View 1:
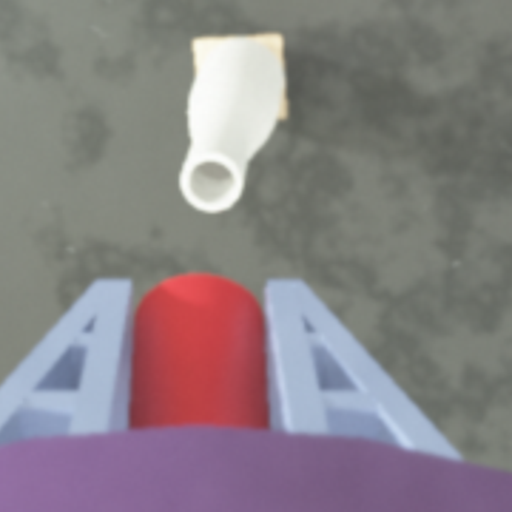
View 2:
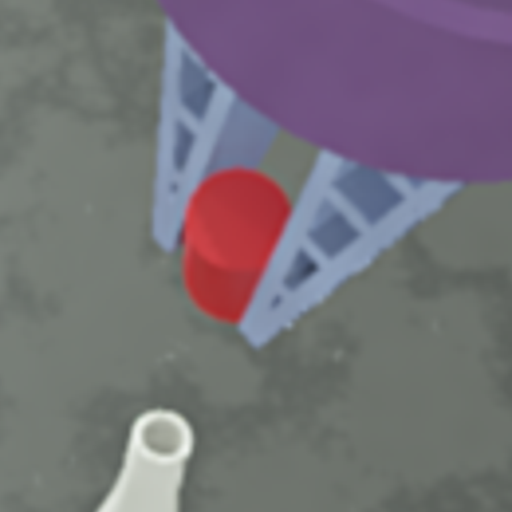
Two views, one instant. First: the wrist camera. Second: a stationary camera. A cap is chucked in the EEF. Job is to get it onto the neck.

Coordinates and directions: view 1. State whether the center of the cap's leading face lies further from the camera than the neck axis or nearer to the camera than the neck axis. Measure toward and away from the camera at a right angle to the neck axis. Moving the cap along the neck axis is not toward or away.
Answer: Nearer

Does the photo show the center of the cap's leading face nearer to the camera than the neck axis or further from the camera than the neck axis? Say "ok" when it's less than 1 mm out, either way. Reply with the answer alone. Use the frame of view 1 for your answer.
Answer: Nearer

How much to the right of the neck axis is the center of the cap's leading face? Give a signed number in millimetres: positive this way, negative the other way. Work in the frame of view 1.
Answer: 4

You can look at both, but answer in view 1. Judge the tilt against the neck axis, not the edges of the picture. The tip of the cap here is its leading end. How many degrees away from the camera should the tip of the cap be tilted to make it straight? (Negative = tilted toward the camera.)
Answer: 14°

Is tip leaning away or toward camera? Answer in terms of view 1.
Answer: toward

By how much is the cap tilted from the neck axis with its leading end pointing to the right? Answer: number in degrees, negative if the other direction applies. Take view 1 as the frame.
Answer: -10
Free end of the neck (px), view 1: x=211, y=182
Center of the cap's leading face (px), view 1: x=199, y=322
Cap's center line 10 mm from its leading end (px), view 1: x=199, y=377
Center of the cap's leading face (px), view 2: x=234, y=273
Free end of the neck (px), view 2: x=162, y=436
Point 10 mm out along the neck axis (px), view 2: x=170, y=408
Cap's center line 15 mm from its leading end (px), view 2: x=236, y=246
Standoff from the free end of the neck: 59 mm
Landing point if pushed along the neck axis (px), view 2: x=185, y=447
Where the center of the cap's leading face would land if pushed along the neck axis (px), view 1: x=236, y=174

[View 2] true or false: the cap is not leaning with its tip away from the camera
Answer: false
